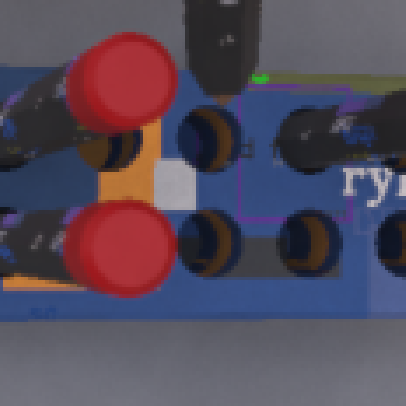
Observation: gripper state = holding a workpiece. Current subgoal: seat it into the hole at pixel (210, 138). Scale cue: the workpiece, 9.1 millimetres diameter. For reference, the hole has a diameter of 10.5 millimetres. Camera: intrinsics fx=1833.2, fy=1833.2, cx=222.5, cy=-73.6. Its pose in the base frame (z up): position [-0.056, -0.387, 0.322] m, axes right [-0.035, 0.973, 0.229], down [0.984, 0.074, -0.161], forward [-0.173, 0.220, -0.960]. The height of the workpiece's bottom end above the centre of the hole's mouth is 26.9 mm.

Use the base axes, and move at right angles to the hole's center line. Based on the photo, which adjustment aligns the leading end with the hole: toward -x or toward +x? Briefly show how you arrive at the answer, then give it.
Move to the right ≈ 4.5 mm, along [-0.04, 1.00, 0.00]
Move toward the bottom of the picture ≈ 3.5 mm, along [1.00, 0.04, 0.00]
x: 4.5 × -0.04 + 3.5 × 1.0 = 3.3 mm
=> +x
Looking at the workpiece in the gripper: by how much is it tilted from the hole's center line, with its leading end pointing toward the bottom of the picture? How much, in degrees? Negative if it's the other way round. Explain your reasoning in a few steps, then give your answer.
Leading end at [222, 103]
30 mm back along its center line: [222, 40]
If it were straight, that would be at [279, 86]
The difference has a component of 46.4 px toward the top of the picture
At about 8.16 px/mm, that's 46.4 / 8.16 = 5.7 mm
Its back end leans asin(5.7 / 30) = 11° that way, so its leading end points toward the bottom of the picture
=> 11
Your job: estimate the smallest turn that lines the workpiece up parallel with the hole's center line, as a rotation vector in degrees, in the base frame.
[-13, 11, 0]
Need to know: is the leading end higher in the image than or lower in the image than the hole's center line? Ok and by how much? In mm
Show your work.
Leading end at [222, 103], hole at [210, 138]
Gap along the axis ≈ 26.9 mm
Pushed straight in, it lands at [182, 115]
Its miss has a component of 22.8 px toward the top of the picture
Scale that way ≈ 6.6 px/mm
Offset = 22.8 / 6.6 = 3.5 mm
=> Higher, 3.5 mm
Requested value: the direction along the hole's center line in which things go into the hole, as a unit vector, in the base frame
[0.00, 0.00, -1.00]
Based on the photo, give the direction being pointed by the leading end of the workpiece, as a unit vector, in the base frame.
[0.18, 0.23, -0.96]
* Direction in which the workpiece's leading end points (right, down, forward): [0.00, 0.35, 0.94]
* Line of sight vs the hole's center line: 13°
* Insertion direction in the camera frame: [-0.23, 0.16, 0.96]
